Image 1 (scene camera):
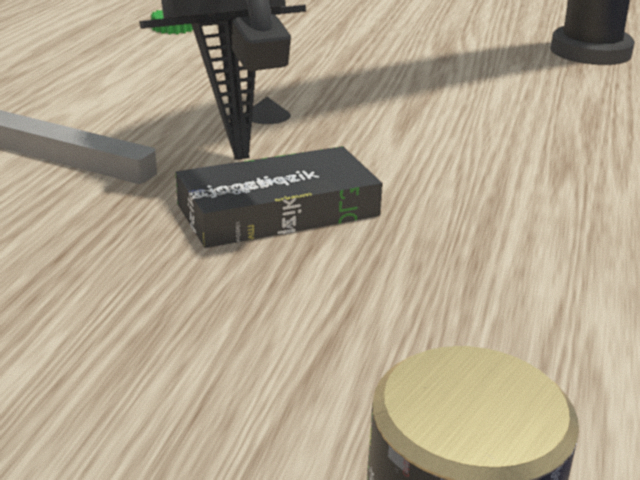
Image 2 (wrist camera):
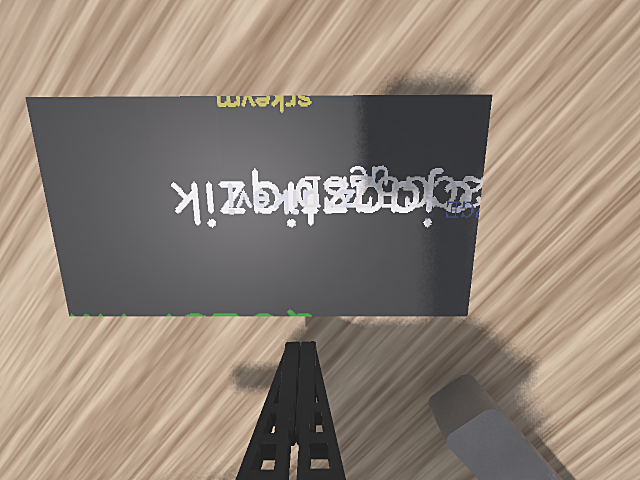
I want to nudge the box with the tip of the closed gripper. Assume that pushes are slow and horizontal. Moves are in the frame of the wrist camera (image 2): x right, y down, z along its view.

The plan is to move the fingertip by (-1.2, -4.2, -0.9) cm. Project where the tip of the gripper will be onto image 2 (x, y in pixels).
(265, 234)

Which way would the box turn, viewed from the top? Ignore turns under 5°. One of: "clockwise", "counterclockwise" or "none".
none

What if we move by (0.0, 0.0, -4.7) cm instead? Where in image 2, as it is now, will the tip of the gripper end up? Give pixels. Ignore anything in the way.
(287, 427)

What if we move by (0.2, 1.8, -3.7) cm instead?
(300, 474)

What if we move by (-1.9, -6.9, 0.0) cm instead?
(251, 162)
